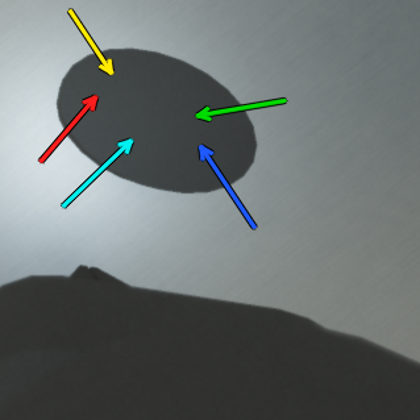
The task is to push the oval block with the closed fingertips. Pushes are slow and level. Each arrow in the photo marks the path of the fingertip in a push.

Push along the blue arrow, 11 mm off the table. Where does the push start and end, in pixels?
From (254, 227) to (201, 147)

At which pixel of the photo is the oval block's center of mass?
(149, 122)

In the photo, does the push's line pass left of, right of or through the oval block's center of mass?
Right of it

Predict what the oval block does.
It slides, and turns counterclockwise by about 15° (seen from above).
